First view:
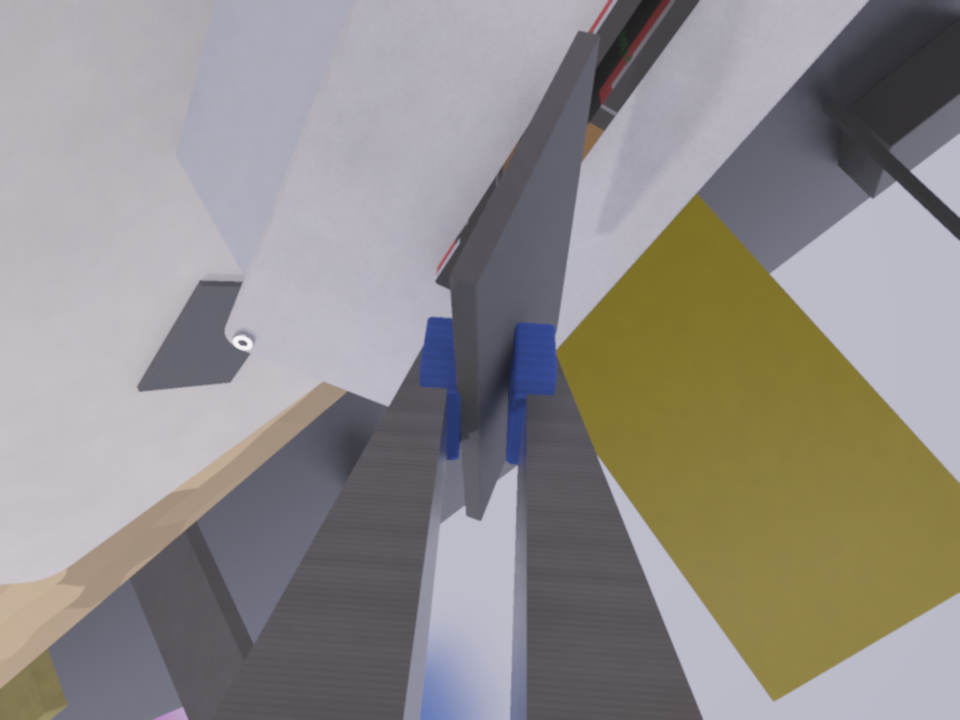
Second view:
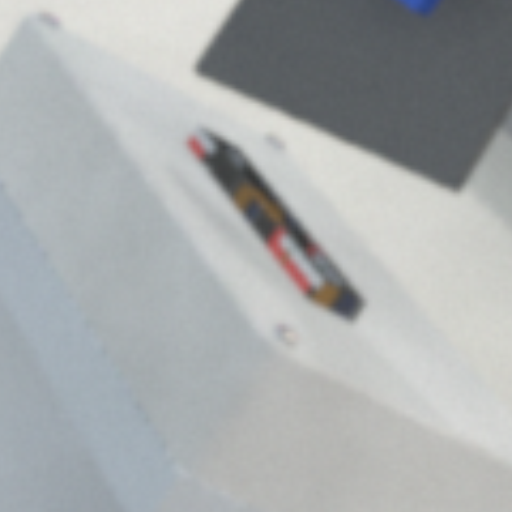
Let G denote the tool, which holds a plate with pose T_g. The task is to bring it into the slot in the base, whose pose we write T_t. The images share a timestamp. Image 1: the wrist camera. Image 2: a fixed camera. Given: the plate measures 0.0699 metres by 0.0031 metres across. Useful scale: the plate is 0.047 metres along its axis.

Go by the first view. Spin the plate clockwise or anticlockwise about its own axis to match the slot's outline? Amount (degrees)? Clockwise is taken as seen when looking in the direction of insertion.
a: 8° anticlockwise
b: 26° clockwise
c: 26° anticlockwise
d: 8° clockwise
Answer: b

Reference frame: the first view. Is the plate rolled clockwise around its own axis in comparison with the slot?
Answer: no

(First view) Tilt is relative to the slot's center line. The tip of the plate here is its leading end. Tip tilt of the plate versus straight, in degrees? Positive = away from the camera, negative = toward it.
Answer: -10°

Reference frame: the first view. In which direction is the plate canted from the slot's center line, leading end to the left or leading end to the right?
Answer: right

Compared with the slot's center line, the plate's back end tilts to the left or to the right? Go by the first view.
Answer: left
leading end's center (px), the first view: (565, 214)
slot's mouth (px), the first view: (547, 160)
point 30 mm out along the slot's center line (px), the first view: (550, 251)
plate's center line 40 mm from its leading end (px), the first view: (485, 397)
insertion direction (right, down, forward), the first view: [0.06, -0.71, 0.71]
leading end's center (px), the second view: (320, 130)
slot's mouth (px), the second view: (278, 209)
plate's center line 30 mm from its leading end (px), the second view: (396, 11)
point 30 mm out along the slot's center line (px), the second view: (357, 87)
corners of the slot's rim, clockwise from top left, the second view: (214, 136), (231, 145), (348, 289), (329, 279)
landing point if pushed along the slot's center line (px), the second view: (270, 206)
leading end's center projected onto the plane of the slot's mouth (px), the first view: (562, 161)
